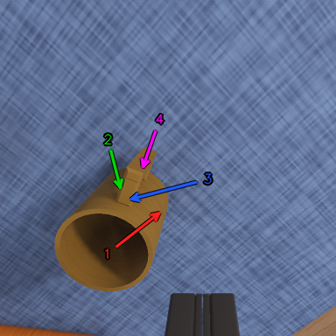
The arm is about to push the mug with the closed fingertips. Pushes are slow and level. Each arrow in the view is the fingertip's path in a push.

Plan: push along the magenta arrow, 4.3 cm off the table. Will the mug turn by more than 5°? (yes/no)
no

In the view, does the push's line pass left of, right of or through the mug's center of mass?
Through it

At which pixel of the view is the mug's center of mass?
(125, 212)

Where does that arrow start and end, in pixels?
From (155, 131) to (142, 166)
